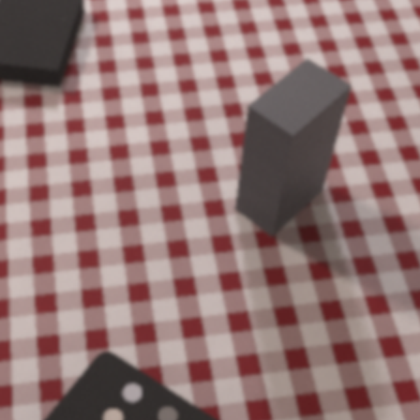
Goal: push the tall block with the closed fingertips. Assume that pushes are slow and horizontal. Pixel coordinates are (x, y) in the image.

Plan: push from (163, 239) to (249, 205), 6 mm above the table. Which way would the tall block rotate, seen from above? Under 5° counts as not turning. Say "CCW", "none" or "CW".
none
